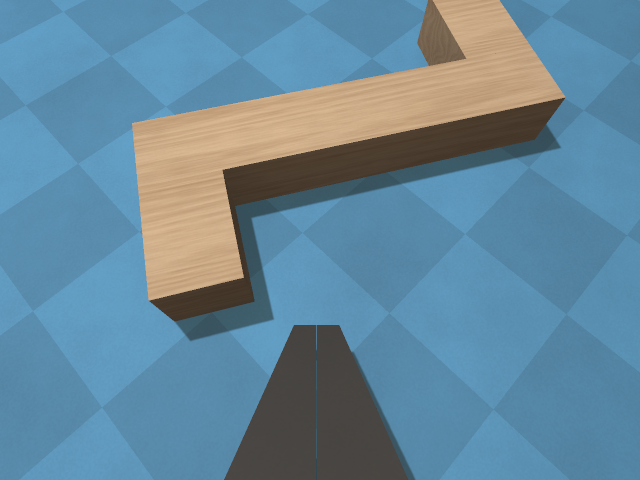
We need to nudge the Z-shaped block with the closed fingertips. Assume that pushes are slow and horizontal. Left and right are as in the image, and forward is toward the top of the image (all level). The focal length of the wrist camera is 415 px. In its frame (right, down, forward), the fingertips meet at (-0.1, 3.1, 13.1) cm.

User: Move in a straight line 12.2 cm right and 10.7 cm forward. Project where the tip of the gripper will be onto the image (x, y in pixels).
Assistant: (602, 86)

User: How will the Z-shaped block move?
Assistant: It slides along with almost no turn.

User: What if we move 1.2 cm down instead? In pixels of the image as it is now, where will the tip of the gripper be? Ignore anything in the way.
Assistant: (317, 344)

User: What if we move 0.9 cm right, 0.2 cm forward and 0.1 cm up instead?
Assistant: (346, 329)

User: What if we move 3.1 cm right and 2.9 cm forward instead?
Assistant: (406, 253)

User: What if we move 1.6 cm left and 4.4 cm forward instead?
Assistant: (273, 214)
